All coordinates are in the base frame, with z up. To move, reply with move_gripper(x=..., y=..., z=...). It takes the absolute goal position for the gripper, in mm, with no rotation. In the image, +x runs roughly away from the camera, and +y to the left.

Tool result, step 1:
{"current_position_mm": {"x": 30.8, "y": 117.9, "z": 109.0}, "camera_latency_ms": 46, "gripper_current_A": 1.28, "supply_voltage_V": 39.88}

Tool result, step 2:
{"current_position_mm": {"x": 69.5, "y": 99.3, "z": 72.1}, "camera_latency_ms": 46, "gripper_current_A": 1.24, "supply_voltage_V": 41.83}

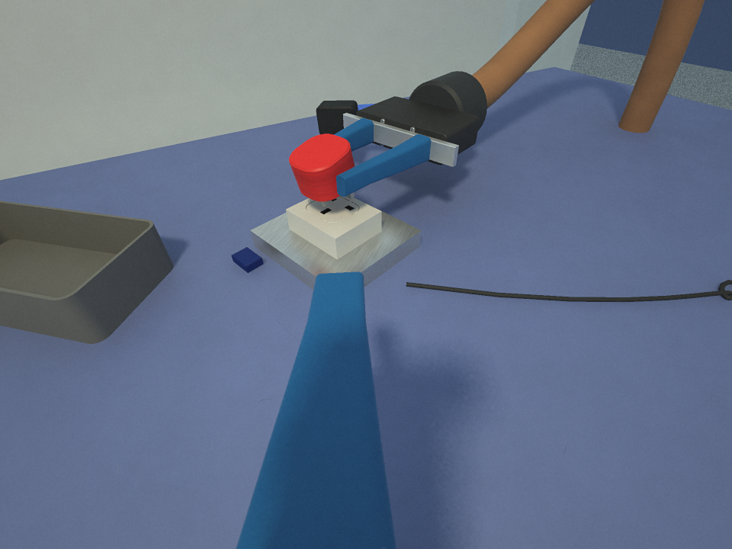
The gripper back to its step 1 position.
move_gripper(x=30.8, y=117.9, z=109.0)
